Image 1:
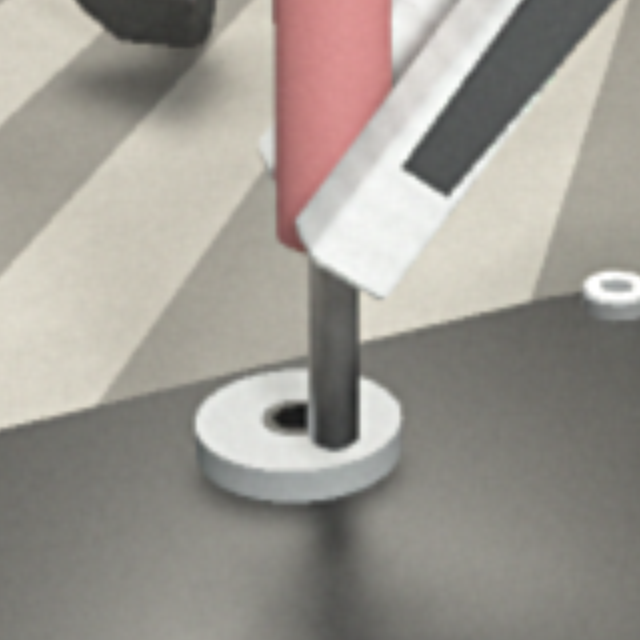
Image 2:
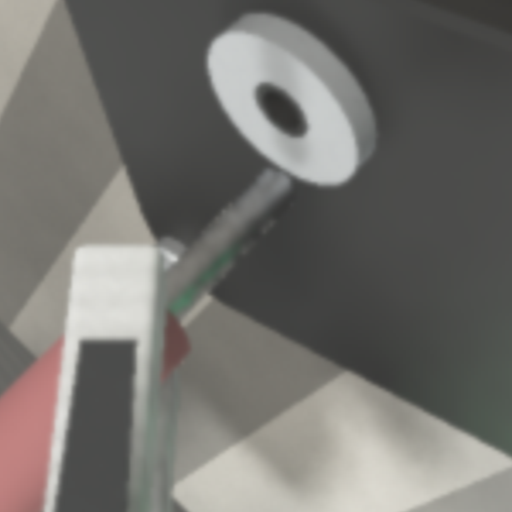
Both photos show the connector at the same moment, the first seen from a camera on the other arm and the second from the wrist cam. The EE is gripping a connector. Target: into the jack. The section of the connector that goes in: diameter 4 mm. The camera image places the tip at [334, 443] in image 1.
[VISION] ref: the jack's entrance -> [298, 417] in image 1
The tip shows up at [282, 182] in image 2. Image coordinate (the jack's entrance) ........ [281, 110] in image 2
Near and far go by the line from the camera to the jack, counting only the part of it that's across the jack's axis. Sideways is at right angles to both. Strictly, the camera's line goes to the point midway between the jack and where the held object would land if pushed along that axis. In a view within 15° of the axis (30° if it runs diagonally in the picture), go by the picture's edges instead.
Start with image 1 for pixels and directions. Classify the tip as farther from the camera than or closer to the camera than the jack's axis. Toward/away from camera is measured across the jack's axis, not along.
closer
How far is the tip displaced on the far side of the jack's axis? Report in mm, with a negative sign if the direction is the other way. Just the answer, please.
-7
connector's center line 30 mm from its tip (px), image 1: [332, 83]
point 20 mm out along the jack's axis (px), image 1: [294, 191]
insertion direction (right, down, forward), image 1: [-0.01, 0.95, 0.30]
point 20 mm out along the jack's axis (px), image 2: [127, 260]
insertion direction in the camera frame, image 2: [0.62, -0.59, 0.52]
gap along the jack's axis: 2 mm
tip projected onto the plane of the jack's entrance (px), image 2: [294, 170]
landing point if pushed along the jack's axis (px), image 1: [334, 461]
